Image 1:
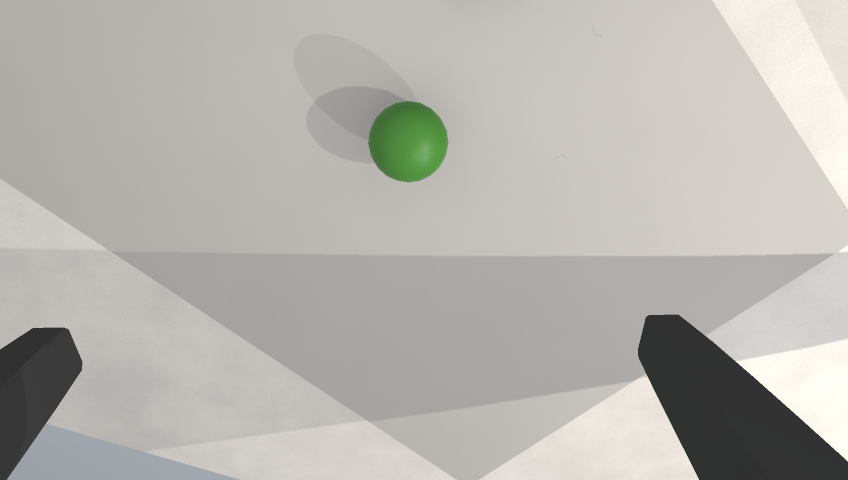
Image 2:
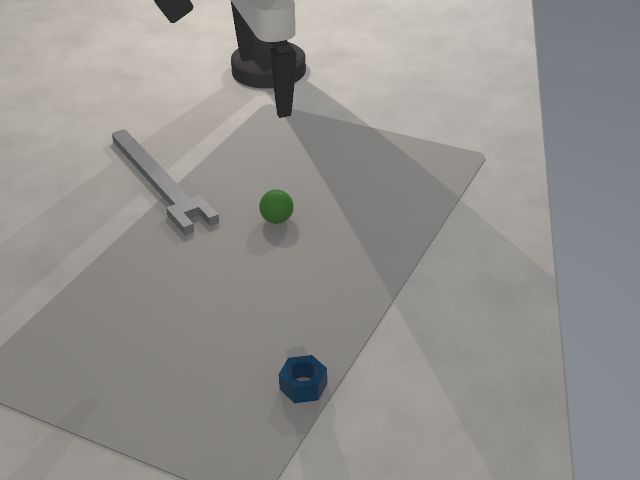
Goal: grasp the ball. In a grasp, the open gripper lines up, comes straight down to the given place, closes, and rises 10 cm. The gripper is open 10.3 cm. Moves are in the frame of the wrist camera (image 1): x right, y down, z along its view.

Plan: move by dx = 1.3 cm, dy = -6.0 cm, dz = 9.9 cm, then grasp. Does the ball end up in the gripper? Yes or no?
No

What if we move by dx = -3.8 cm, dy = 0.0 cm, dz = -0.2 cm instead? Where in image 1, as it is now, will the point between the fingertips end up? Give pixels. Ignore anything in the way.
(145, 342)

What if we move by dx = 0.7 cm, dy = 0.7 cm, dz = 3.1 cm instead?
(404, 343)

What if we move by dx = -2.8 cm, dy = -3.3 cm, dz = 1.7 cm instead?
(240, 172)

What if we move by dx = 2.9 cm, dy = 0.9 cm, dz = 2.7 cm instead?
(500, 358)

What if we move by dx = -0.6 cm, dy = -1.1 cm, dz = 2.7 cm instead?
(348, 271)
